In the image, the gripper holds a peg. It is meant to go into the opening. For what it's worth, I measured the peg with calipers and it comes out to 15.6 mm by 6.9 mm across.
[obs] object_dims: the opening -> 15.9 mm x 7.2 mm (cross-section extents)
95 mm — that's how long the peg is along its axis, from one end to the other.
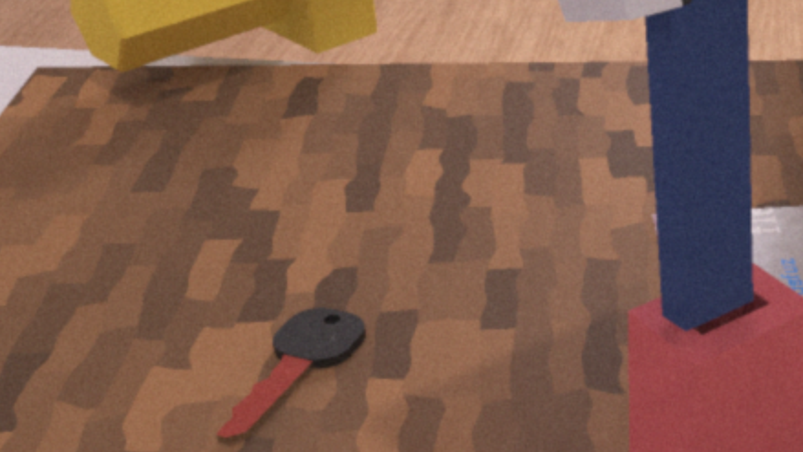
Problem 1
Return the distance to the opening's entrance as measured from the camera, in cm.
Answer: 23.9 cm
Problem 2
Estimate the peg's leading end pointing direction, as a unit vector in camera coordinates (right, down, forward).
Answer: [0.02, 0.88, 0.48]
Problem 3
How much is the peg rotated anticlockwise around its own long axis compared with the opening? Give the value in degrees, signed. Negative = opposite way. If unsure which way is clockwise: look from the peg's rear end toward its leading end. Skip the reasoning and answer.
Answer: 0
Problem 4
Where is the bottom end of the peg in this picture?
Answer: (708, 308)
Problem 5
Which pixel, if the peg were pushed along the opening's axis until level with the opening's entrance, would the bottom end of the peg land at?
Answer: (707, 315)
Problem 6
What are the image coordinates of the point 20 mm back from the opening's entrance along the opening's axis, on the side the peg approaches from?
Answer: (727, 215)
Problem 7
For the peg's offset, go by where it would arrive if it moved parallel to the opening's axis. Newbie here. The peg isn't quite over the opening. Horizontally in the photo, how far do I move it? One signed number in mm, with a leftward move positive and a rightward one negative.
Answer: -2.8 mm
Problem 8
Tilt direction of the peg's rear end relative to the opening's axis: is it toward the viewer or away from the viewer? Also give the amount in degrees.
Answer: away, 4°
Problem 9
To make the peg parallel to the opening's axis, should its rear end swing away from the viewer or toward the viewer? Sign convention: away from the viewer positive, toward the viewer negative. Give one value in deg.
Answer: -4
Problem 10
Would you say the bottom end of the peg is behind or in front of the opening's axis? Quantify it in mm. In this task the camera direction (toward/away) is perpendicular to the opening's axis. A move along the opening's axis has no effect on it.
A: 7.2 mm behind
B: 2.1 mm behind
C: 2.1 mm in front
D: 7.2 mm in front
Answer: C
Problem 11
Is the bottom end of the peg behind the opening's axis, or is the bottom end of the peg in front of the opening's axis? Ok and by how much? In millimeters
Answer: in front, 2.1 mm
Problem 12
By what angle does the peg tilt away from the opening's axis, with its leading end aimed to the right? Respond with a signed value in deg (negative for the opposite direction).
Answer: 4
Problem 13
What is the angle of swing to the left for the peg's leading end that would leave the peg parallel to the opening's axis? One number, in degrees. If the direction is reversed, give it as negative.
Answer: 4
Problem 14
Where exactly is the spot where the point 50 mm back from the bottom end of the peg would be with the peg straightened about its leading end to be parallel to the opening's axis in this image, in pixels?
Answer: (717, 54)
